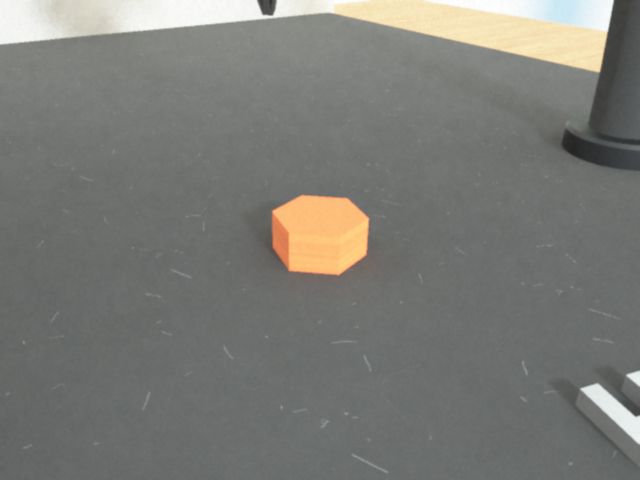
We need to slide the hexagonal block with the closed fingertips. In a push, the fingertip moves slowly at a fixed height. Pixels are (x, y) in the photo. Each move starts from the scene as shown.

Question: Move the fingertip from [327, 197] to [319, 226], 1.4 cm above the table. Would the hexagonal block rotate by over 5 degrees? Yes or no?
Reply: No

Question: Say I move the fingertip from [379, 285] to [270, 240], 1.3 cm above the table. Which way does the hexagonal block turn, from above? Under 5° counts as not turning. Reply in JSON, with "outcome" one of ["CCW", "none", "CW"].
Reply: {"outcome": "CW"}

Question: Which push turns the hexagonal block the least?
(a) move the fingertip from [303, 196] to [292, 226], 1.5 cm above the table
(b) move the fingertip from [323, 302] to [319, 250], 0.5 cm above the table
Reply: (b)
